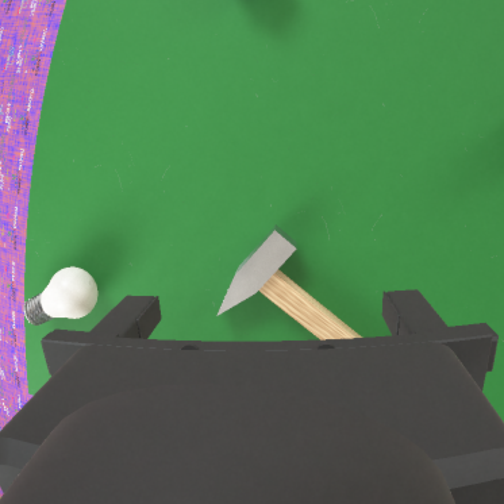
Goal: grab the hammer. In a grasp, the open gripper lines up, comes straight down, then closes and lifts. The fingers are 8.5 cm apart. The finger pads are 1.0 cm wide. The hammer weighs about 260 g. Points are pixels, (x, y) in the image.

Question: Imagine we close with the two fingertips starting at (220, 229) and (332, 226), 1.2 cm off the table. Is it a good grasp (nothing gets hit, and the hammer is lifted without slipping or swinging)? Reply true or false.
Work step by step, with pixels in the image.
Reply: Way in: clear.
The fingers overlap it by 0.9 cm from their tips.
They meet a corner or a slope.
That's too steep for friction to hold.
Answer: false
